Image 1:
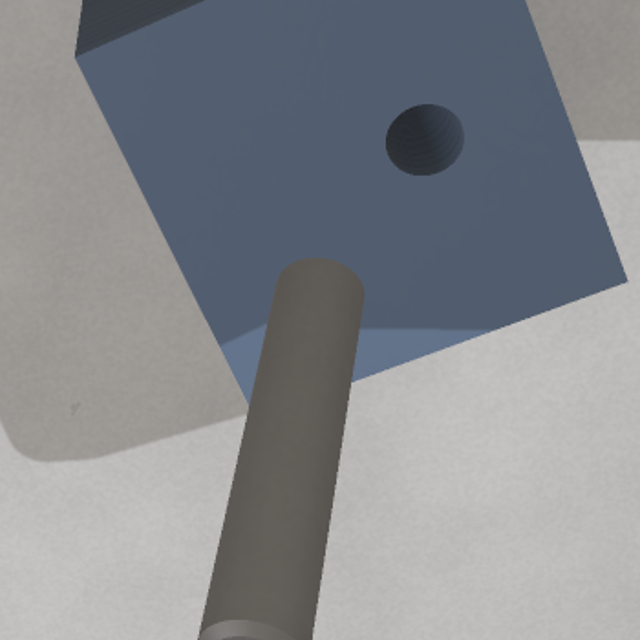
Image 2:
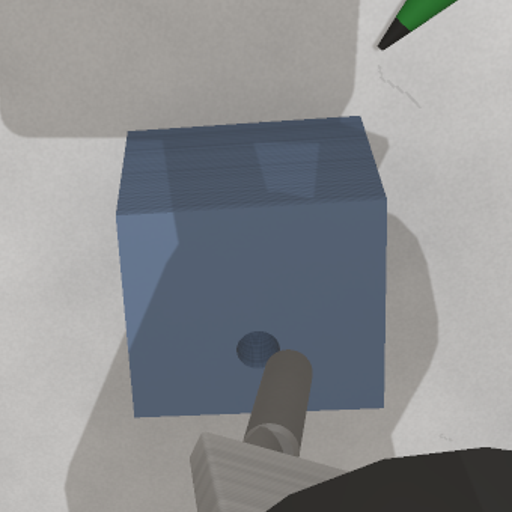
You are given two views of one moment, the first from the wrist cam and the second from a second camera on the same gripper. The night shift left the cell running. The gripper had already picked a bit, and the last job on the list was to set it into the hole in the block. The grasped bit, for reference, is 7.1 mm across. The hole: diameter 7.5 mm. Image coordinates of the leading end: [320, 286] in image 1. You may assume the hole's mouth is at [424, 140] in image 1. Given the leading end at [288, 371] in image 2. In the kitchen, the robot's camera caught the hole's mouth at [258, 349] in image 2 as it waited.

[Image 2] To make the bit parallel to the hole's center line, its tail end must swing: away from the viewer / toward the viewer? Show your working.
Leading end at [288, 371]
30 mm back along its center line: [274, 433]
If it were straight, that would be at [302, 489]
The difference has a component of 51.7 px toward the viewer
At about 6.38 px/mm, that's 51.7 / 6.38 = 8.1 mm
Its tail end leans asin(8.1 / 30) = 16° that way, so its leading end points away from the viewer
Final answer: Away

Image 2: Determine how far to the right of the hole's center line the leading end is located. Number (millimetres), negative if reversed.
4.5

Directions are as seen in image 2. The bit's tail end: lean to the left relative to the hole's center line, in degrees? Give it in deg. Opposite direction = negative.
6

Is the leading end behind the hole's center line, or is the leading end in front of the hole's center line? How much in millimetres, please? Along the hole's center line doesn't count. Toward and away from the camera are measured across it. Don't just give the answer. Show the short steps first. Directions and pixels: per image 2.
Image 2: leading end at [288, 371], hole at [258, 349]
Image 1: leading end at [320, 286], hole at [424, 140]
Let g be the gap along the axis, d the offset away from image 2's camera, and s the offset to the right in image 2
s ≈ 4.5 mm
In image 2 it looks 3.5 mm out along the axis: 0.5 g + 0.87 d - 0.02 s = 3.5
In image 1 it looks -11.8 mm across the axis (right is positive): 1.0 d - 0.07 s = -11.8
Solving: g = 27.2 mm, d = -11.5 mm
Final answer: In front, 11.5 mm
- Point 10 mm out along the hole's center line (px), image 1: [441, 184]
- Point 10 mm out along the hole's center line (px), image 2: [260, 379]
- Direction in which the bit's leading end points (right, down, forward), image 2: [0.23, -0.23, 0.95]
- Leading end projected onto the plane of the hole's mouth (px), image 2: [279, 288]
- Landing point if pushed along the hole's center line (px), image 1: [295, 152]

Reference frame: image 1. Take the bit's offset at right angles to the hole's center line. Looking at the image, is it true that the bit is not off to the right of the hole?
Yes

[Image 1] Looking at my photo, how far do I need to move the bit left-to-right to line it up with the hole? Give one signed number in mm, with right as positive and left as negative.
+12.1 mm
